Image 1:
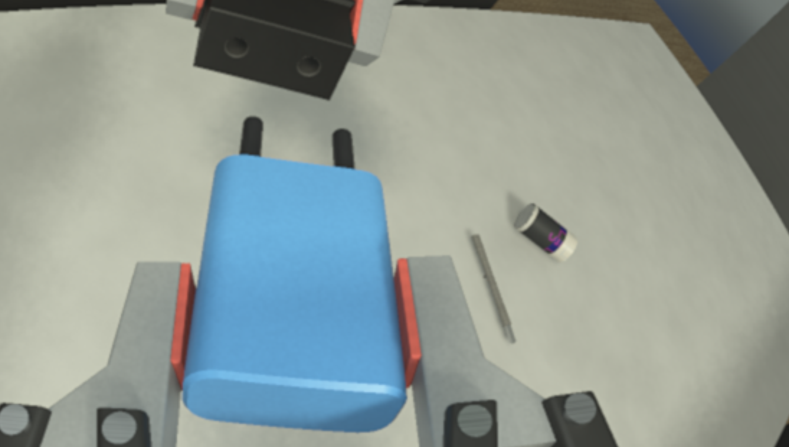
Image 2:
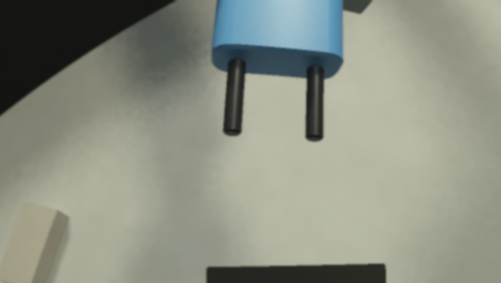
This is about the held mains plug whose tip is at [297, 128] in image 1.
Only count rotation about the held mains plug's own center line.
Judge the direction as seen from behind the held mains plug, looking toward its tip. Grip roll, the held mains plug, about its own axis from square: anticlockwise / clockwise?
clockwise
